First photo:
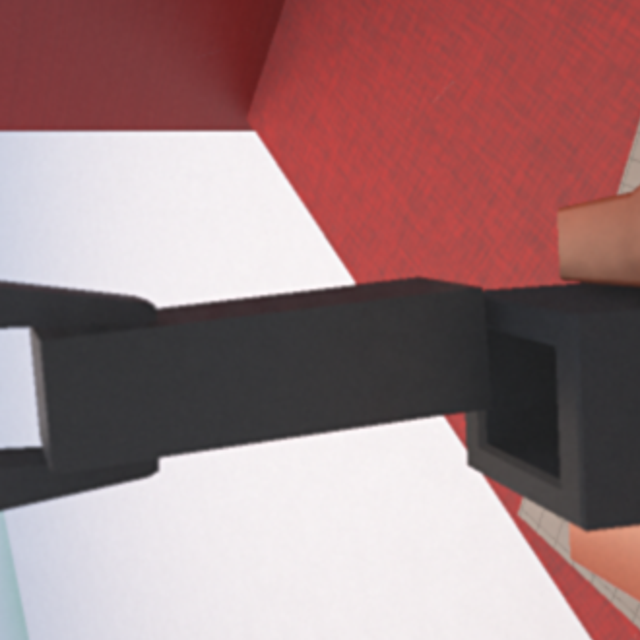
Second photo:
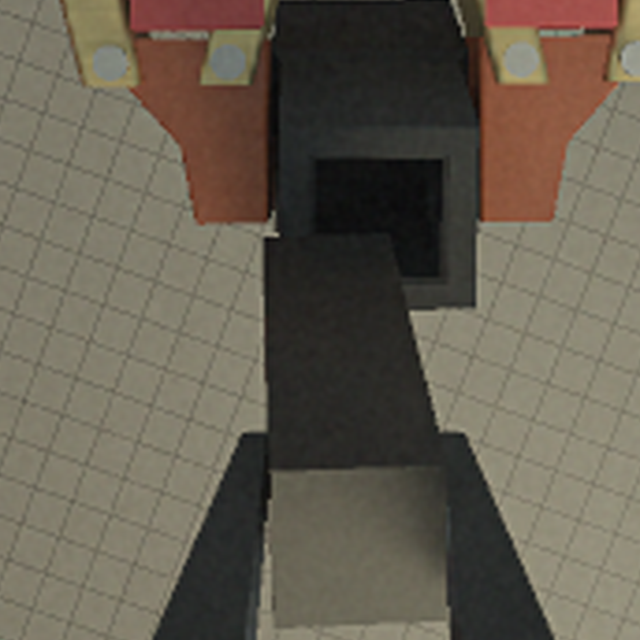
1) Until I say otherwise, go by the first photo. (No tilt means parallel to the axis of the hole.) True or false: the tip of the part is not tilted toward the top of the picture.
False
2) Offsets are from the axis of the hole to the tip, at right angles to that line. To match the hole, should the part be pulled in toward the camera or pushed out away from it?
Pulled in
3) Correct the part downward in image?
Yes
